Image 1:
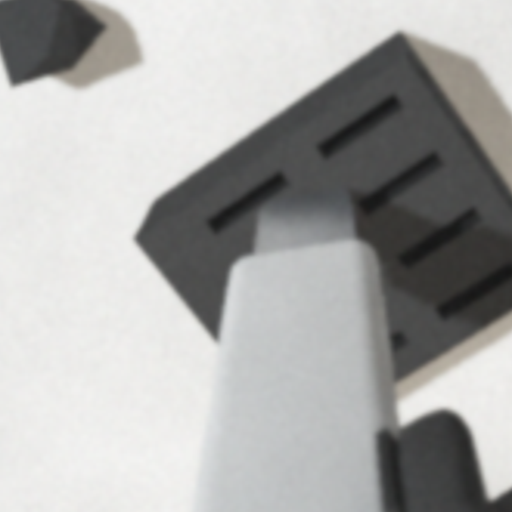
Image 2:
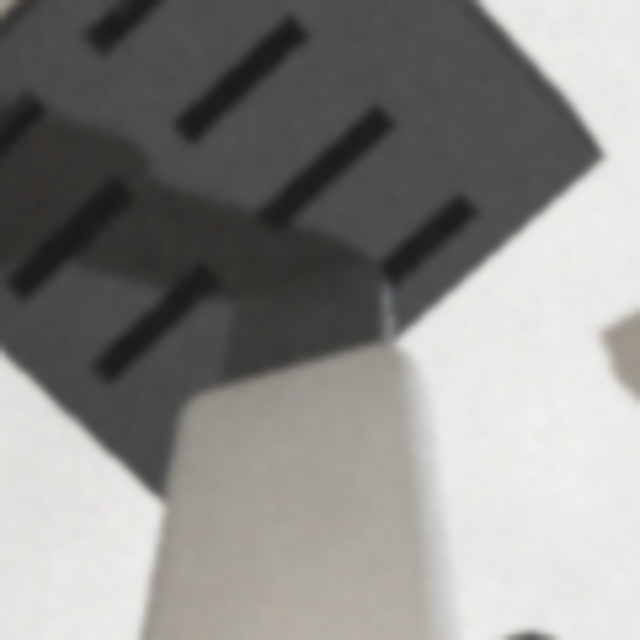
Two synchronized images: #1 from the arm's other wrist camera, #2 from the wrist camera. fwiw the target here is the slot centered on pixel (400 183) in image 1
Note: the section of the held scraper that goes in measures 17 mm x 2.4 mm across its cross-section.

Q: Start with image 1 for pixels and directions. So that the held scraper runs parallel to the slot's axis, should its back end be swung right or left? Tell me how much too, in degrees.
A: left, 2 deg
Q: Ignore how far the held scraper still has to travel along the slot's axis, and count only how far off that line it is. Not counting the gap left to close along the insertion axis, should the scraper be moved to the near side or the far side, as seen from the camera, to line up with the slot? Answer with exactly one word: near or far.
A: near
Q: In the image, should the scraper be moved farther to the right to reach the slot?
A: Yes
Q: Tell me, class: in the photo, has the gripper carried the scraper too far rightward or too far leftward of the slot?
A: It has carried it too far leftward.
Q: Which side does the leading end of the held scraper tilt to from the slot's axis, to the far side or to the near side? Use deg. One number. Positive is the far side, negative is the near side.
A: -1
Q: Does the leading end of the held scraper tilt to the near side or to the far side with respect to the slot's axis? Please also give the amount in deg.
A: near side, 1 deg
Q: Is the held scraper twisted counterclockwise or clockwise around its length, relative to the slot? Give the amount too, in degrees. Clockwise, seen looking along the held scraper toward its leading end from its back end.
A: clockwise, 26 deg
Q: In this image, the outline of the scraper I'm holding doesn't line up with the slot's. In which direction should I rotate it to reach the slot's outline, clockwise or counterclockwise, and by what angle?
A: Counterclockwise, 26°.
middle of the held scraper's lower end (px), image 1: (306, 196)
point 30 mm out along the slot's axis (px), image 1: (409, 236)
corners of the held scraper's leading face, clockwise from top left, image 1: (267, 200), (344, 187), (345, 193), (268, 206)
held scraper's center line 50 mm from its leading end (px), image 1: (305, 303)
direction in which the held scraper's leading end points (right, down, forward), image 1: [0.00, -0.33, 0.94]
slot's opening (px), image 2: (154, 324)
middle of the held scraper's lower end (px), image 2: (310, 281)
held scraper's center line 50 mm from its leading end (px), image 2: (304, 462)
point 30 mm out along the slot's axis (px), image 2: (137, 431)
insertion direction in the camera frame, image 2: [-0.03, -0.34, 0.94]
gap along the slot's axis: 0.3 mm
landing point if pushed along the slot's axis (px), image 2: (310, 280)
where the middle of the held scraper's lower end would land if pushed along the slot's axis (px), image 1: (306, 196)
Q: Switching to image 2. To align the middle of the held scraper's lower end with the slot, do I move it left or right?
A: left
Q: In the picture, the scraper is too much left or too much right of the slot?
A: Too much right
